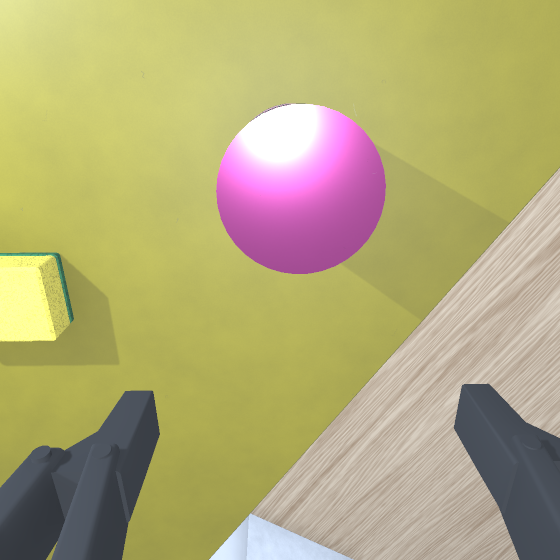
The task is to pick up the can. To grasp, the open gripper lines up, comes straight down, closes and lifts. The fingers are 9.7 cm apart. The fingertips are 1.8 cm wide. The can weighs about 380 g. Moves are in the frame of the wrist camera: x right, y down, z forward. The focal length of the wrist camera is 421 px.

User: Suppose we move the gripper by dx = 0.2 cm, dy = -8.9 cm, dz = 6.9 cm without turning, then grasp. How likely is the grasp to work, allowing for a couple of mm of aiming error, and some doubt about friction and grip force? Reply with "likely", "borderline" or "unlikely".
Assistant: likely

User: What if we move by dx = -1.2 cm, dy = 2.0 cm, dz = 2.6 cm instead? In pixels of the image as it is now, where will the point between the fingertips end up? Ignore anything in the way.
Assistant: (272, 441)

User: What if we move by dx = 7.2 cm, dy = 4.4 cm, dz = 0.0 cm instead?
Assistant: (532, 546)
